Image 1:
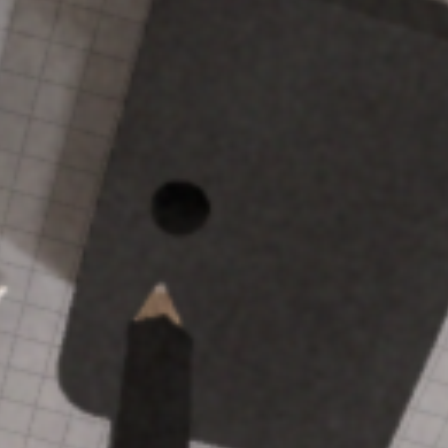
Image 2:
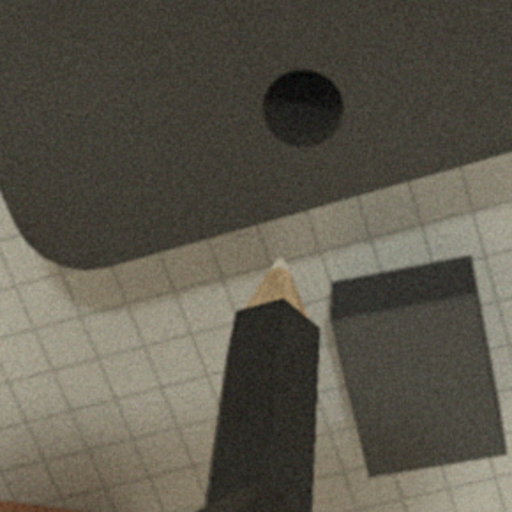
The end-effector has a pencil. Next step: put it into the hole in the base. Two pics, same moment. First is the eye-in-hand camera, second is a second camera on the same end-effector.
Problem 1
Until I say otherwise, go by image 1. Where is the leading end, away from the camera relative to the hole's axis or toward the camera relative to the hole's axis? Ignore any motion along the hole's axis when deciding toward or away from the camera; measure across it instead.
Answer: Toward
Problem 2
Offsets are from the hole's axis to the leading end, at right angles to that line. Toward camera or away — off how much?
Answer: 2.9 mm toward the camera.
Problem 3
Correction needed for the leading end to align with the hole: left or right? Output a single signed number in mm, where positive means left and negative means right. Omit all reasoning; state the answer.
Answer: -2.4
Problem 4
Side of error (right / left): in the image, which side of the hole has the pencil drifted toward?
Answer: Left
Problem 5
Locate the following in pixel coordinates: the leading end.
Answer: (160, 286)
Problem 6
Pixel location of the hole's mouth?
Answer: (180, 208)
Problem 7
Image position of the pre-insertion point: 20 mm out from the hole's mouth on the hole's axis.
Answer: (177, 252)
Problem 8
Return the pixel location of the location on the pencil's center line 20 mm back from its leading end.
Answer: (155, 349)
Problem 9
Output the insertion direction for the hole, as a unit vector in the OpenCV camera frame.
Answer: [0.05, -0.52, 0.85]
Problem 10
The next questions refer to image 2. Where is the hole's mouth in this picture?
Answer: (302, 108)
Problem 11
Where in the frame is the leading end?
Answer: (280, 261)
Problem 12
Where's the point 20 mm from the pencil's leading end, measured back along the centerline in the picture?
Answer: (272, 346)
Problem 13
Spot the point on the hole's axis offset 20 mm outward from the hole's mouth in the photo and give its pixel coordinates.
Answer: (298, 166)
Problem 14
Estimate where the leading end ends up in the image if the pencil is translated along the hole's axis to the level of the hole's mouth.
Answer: (293, 133)
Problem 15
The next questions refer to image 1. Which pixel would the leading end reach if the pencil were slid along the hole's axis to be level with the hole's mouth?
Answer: (168, 193)
